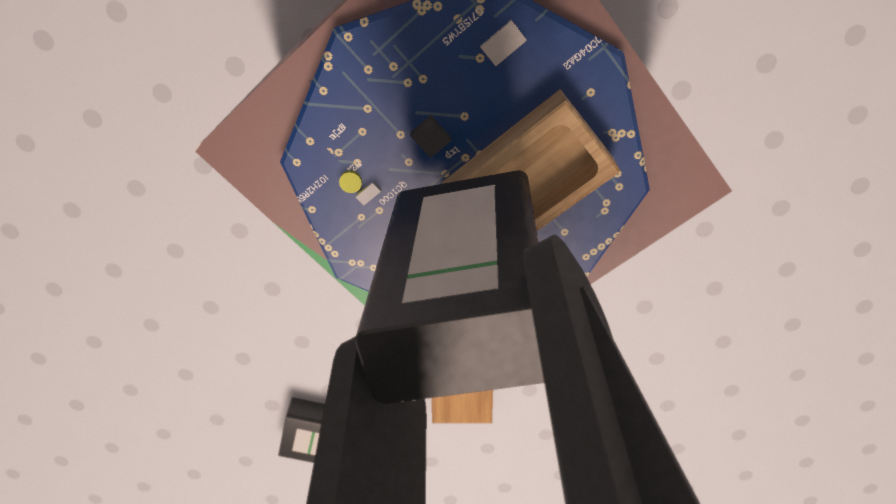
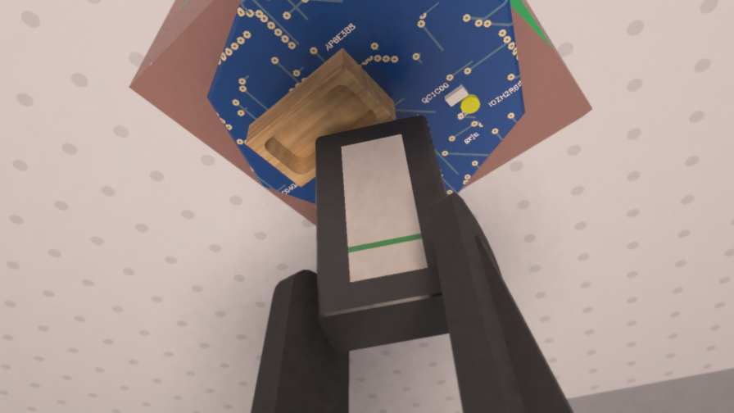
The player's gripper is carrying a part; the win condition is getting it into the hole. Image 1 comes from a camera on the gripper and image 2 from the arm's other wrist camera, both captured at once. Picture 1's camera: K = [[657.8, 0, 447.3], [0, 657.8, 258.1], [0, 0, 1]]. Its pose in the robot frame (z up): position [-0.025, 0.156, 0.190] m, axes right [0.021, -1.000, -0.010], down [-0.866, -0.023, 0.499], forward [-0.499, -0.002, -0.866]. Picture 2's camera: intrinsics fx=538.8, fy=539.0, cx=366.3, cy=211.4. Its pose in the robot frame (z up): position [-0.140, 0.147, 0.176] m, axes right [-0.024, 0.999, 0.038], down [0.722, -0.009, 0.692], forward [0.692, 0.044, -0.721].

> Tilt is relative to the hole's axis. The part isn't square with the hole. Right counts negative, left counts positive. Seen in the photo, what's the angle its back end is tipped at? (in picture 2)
-2°
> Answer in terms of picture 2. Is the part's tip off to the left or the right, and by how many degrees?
The left, 2°
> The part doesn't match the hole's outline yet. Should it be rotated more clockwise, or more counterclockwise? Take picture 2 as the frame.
It should be rotated more counterclockwise.
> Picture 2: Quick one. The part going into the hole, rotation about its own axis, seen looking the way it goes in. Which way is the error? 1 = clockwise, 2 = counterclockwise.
1
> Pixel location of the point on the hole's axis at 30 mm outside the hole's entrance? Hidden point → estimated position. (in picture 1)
(549, 273)
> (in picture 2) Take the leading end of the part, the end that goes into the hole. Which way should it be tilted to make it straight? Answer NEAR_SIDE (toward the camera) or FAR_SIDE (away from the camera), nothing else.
FAR_SIDE
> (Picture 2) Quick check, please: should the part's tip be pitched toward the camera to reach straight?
No
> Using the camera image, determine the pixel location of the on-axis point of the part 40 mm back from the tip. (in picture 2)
(397, 312)
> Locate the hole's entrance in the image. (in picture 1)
(528, 186)
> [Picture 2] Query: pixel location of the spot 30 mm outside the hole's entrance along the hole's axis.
(315, 234)
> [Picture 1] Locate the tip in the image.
(465, 209)
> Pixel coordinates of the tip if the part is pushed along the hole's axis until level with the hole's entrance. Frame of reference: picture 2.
(372, 126)
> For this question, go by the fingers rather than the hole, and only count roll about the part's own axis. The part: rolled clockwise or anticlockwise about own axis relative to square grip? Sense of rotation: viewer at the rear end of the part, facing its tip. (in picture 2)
Clockwise
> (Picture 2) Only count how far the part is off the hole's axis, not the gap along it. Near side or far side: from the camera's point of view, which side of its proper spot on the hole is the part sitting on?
Near side
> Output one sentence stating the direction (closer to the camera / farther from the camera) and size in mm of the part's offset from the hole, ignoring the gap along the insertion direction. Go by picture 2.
The part is 1.4 mm closer to the camera.
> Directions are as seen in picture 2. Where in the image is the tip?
(374, 146)
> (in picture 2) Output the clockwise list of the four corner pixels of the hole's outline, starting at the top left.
(260, 145), (341, 80), (381, 119), (300, 177)
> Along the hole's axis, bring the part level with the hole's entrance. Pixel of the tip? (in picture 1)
(465, 192)
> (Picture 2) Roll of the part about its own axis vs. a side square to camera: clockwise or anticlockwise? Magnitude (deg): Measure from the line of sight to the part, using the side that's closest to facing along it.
Anticlockwise, 5°
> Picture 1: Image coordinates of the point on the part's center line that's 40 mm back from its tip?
(458, 348)
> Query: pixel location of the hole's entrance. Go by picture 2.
(319, 132)
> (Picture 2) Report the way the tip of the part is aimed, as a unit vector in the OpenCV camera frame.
[-0.08, -0.71, 0.70]
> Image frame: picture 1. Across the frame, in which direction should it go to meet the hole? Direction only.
right
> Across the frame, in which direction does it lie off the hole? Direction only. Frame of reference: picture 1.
left
